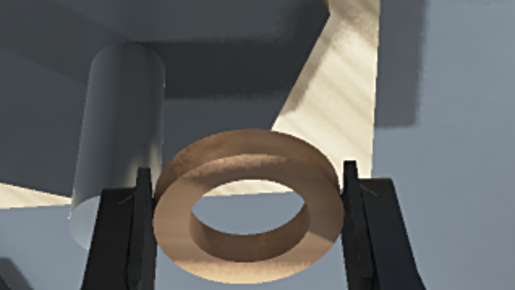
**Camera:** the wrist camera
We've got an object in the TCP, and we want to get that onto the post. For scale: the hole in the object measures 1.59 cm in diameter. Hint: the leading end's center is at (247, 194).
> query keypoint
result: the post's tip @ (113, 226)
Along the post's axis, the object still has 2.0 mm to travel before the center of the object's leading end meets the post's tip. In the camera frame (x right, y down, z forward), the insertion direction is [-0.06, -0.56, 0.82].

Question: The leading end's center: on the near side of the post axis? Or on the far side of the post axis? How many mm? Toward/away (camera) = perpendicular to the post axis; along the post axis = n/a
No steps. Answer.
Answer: Near side, 8 mm

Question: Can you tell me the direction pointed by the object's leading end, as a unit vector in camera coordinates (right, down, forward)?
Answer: [-0.06, -0.58, 0.81]

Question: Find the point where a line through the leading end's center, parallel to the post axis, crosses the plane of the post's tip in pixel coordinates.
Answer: (246, 183)

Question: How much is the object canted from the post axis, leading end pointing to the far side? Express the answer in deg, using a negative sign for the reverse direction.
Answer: -1

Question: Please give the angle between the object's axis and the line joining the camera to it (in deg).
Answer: 48°

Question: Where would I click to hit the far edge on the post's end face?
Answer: (114, 255)
